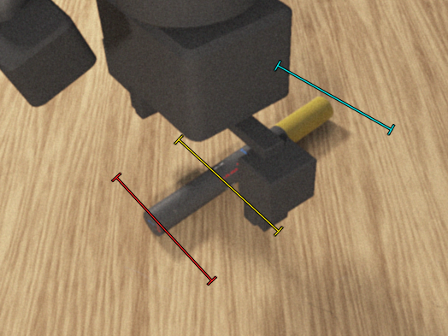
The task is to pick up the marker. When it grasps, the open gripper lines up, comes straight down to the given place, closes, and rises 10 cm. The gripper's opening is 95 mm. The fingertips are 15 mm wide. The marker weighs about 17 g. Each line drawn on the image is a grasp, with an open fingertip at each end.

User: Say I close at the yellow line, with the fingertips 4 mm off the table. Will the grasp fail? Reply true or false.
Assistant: false
